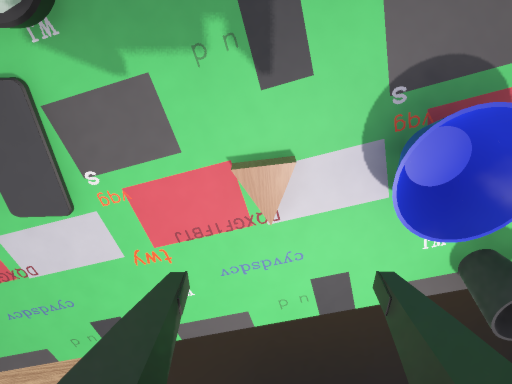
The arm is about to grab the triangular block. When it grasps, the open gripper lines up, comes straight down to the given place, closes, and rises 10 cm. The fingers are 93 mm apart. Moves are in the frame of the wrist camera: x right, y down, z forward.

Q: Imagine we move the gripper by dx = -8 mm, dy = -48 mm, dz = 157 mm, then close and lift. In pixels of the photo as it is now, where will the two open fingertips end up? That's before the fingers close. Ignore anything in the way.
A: [215, 187] and [306, 187]

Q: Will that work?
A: Yes.
